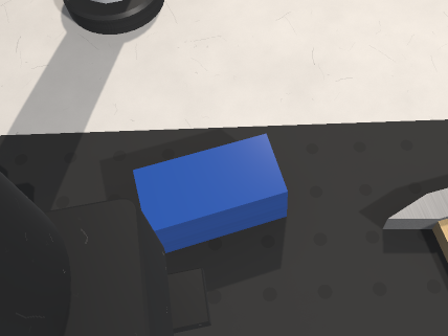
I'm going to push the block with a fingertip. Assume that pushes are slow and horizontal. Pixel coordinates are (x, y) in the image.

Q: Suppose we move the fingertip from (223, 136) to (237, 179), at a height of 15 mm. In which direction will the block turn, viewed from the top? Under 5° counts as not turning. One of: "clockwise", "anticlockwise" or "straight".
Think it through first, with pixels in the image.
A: In the image, it goes mostly down.
The center of mass is at (213, 194). Projected to the push's height, it's at (214, 198).
The push's line passes right of the center of mass.
Pushing down, right of the center of mass, turns it clockwise.
Answer: clockwise
